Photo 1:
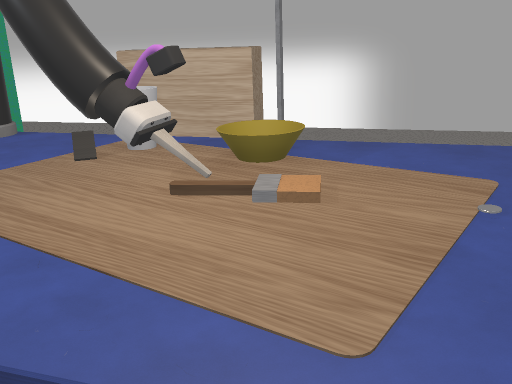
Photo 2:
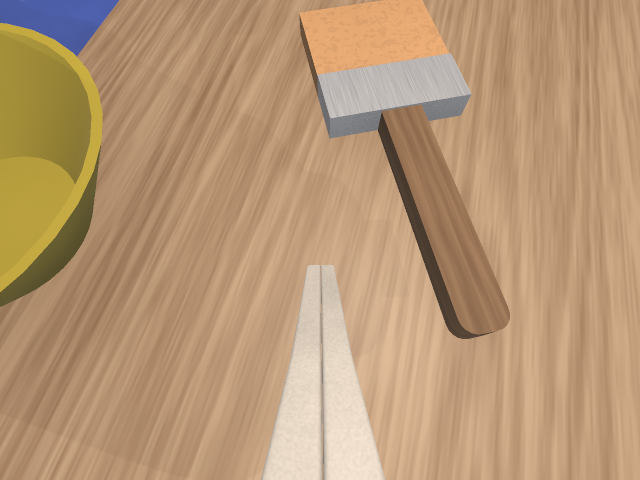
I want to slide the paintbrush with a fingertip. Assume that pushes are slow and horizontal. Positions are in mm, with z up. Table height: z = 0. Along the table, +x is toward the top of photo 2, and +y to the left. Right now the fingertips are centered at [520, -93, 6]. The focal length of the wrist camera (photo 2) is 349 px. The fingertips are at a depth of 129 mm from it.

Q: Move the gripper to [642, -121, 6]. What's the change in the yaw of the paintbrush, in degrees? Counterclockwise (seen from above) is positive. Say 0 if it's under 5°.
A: -24

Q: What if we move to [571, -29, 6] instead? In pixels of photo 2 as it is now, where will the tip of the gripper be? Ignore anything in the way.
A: [169, 157]
